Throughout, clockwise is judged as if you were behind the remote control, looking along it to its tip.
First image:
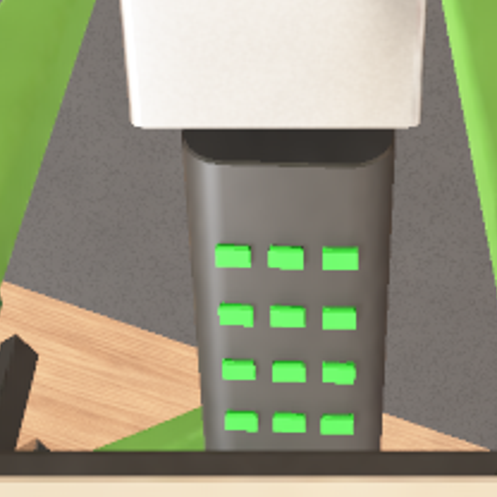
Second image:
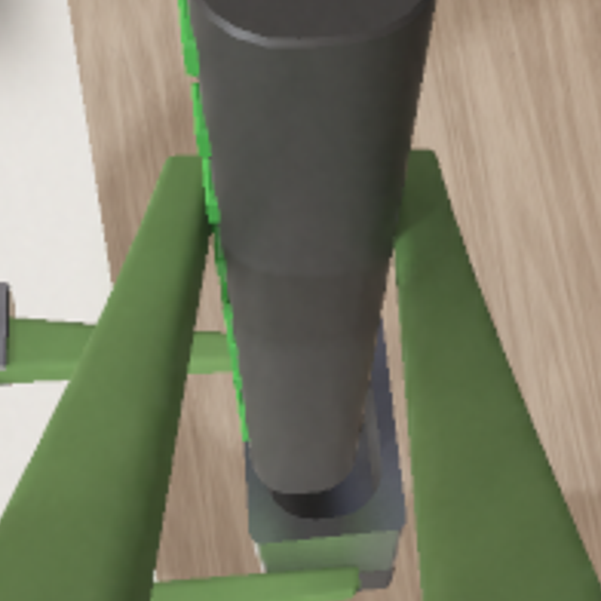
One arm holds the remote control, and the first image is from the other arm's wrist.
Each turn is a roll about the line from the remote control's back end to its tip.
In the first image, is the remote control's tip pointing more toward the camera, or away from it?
Toward
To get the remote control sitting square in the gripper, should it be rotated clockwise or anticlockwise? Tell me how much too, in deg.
6.4° clockwise
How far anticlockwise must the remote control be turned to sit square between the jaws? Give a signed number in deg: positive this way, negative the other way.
-6.4
